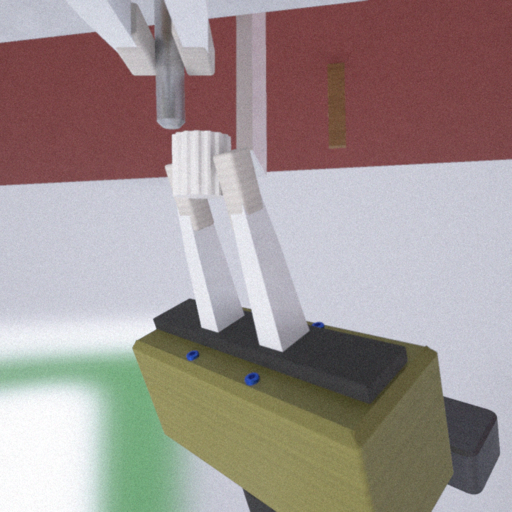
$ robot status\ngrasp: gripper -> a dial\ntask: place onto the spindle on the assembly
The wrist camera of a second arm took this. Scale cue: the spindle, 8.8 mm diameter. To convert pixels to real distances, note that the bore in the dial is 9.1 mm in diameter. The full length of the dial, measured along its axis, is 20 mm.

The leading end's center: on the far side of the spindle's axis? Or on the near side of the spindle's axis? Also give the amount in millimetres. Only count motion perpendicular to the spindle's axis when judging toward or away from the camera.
Far side, 5.5 mm

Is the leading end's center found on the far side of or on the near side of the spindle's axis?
Far side

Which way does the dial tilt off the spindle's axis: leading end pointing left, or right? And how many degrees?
Right, 1°
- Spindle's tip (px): (171, 127)
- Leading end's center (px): (201, 137)
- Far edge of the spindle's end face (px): (171, 129)
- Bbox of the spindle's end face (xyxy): [162, 125, 179, 129]
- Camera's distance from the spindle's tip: 14.0 cm
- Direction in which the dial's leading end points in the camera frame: [0.00, -1.00, -0.07]
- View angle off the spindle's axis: 78°
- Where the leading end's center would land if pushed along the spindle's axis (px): (201, 131)
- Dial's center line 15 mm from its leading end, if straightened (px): (202, 182)
